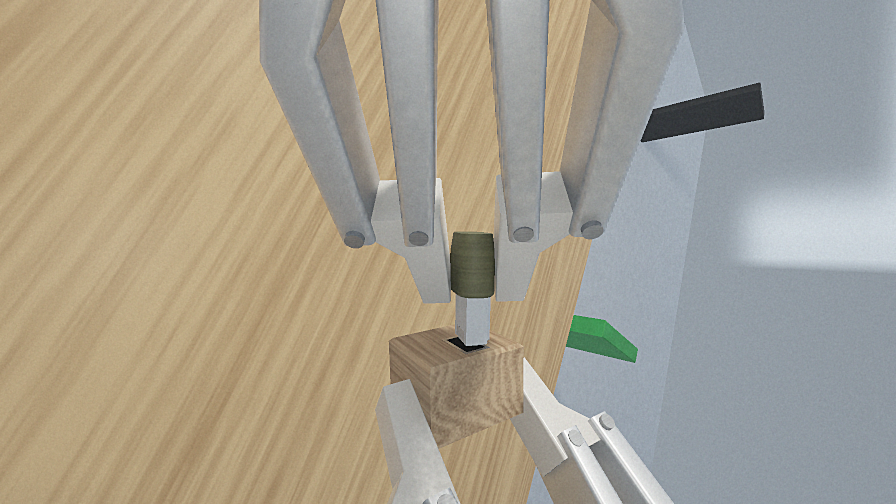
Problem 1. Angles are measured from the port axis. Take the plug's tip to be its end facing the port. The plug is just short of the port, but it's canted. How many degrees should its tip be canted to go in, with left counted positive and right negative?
-2°
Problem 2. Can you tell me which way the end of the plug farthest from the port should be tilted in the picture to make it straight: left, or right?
Left
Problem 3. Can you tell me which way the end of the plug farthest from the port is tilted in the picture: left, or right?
Right
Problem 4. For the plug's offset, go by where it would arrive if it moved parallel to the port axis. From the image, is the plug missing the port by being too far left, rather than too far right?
No
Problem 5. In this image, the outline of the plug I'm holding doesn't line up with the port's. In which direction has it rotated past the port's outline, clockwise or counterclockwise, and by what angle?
Clockwise, 16°.
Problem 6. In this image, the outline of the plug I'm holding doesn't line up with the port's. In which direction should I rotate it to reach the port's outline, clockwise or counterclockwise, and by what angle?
Counterclockwise, 16°.
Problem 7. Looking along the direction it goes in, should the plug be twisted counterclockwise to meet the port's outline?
Yes.
